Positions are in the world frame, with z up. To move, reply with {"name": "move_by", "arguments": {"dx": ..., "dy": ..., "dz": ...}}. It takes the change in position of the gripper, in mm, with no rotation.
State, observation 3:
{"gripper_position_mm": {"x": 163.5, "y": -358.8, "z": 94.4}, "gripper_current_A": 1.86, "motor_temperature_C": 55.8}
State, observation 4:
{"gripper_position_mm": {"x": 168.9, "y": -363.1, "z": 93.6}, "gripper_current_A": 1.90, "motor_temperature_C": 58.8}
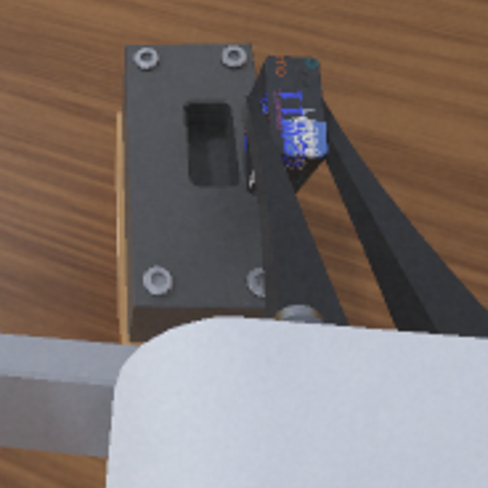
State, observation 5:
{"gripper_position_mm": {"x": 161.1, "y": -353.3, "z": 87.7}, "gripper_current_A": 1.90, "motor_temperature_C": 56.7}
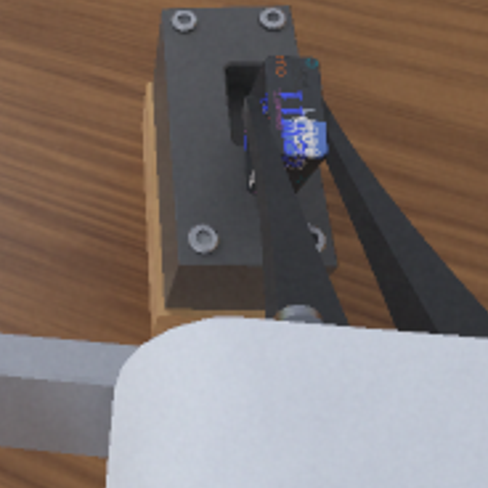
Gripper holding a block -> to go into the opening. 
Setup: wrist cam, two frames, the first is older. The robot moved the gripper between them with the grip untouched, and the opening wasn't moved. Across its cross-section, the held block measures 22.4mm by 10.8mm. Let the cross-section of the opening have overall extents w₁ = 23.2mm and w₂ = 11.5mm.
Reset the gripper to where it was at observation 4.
{"name": "move_by", "arguments": {"dx": 7.8, "dy": -9.8, "dz": 5.9}}
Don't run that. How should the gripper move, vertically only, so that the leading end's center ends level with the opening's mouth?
{"name": "move_by", "arguments": {"dx": 0.0, "dy": 0.0, "dz": -5.0}}
